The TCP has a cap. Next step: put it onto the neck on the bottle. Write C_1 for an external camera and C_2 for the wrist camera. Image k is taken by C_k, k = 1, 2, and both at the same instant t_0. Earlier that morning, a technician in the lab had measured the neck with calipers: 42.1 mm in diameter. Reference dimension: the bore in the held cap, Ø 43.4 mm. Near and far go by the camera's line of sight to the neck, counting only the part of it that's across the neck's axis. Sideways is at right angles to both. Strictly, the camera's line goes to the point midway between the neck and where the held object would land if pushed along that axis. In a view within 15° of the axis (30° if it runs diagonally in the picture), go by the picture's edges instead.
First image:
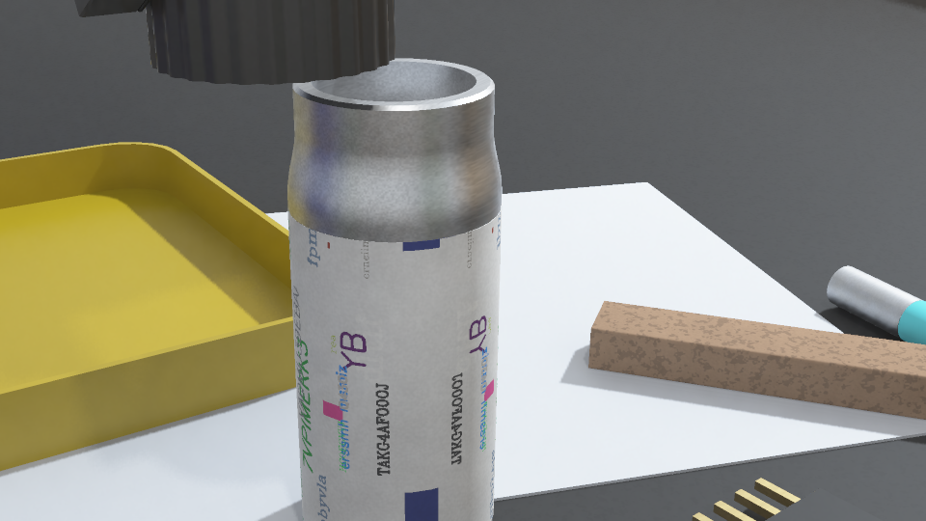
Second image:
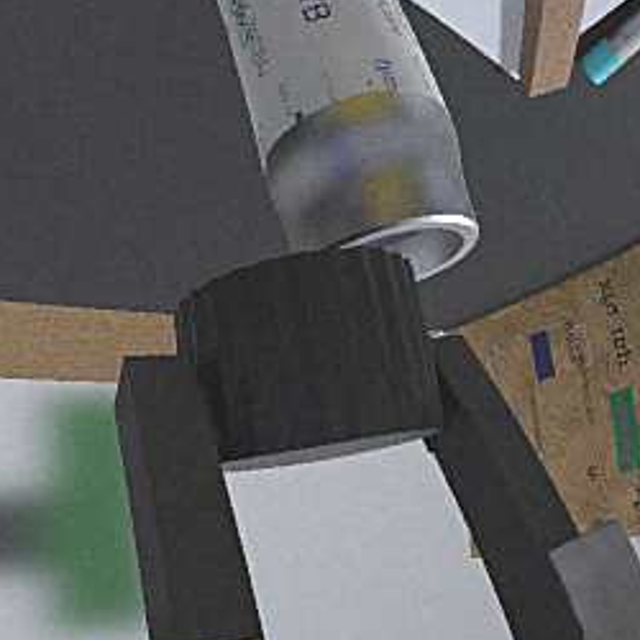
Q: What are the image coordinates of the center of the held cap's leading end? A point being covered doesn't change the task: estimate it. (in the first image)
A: (275, 57)
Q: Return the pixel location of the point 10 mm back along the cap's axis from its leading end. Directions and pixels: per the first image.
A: (271, 5)
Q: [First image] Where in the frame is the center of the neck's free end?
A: (394, 80)
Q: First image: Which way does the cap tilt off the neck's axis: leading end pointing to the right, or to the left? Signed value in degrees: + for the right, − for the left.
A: +1
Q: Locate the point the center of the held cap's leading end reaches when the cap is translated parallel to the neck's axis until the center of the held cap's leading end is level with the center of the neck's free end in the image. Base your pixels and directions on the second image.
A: (287, 262)
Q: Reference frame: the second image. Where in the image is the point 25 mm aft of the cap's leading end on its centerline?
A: (314, 432)
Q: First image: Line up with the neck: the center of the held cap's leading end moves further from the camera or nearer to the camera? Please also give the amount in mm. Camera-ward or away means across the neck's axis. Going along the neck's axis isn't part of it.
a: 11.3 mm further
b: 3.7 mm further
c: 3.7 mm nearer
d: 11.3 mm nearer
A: a
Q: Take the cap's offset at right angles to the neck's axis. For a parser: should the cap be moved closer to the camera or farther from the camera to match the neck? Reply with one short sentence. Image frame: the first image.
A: It should be moved farther from the camera.
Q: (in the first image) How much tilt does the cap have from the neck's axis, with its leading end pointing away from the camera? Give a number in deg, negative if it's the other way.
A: -1
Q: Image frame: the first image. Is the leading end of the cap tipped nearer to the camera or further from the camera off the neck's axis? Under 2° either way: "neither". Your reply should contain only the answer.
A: neither
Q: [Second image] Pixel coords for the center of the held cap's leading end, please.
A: (294, 299)
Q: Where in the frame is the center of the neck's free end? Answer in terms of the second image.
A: (389, 263)
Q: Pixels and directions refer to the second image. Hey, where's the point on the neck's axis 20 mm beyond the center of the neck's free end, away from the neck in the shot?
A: (408, 356)
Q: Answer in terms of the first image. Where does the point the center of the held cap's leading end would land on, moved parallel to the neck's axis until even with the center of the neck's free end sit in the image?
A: (277, 95)
